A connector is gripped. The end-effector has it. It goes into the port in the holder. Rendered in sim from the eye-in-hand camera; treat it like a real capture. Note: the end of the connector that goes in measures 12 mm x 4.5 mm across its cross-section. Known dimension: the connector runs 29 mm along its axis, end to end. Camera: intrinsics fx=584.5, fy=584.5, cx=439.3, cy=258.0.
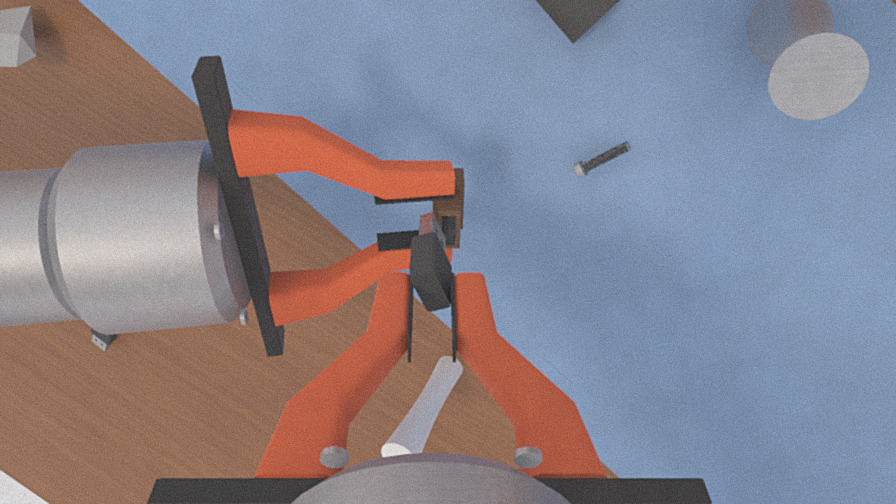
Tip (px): [433, 227]
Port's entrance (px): [448, 231]
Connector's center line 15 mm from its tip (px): [431, 258]
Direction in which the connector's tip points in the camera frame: [0.01, -0.68, 0.73]
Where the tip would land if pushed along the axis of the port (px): [433, 223]
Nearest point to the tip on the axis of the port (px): [448, 234]
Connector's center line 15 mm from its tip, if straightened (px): [432, 257]
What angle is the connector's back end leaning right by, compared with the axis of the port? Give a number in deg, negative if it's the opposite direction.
-1
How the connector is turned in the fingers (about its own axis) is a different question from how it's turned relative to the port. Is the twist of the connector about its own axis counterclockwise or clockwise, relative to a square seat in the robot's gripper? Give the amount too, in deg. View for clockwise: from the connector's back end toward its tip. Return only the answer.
21° counterclockwise
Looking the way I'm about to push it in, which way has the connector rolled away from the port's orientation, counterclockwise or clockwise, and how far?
Counterclockwise, 21°.
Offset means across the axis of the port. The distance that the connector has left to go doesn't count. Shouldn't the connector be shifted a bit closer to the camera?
No
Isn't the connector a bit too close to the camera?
Yes
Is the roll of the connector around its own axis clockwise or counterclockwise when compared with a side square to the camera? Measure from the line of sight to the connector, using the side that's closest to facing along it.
Counterclockwise
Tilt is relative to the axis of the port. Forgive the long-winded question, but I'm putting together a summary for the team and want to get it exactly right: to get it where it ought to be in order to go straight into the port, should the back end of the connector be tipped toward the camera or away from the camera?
Toward
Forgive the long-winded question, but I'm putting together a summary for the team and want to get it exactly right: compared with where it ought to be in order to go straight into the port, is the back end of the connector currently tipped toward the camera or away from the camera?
Away
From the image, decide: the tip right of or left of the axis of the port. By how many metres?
0.0051 m left
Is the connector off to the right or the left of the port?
It's off to the left.
